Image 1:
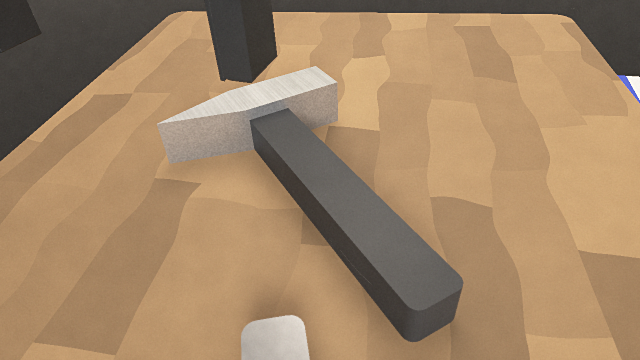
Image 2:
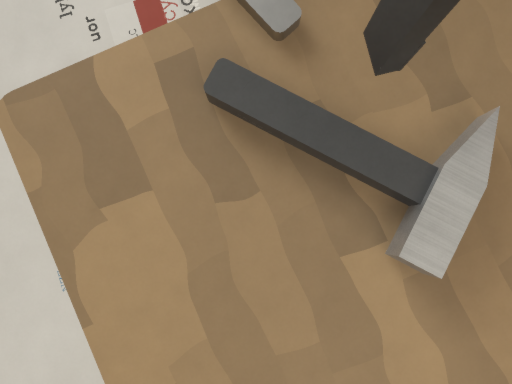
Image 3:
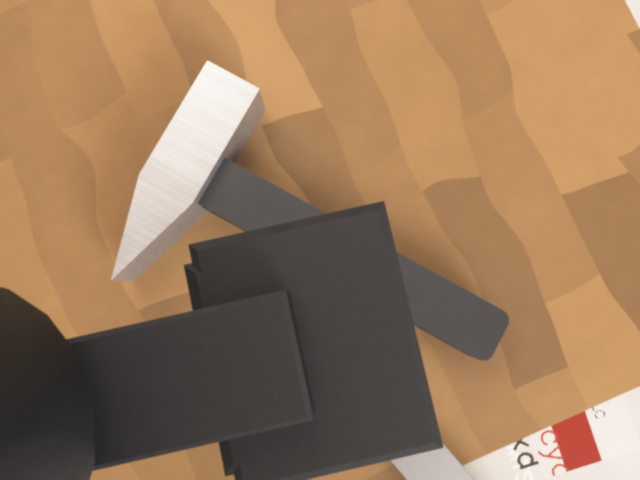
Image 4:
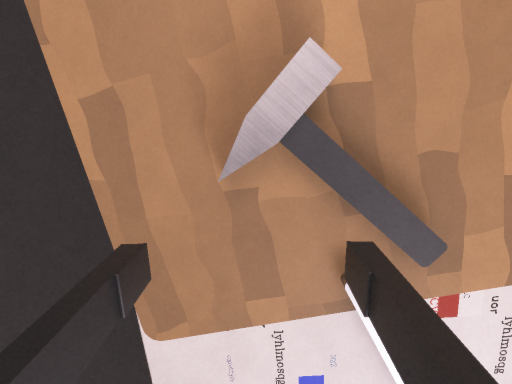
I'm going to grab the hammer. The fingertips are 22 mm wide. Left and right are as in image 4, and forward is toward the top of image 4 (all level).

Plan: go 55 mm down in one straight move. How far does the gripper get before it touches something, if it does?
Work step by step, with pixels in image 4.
Path of the gripper's tip: [246, 260] to [250, 223]
Height above the table: 85 mm to 29 mm
Nothing is in the way.
Answer: All the way
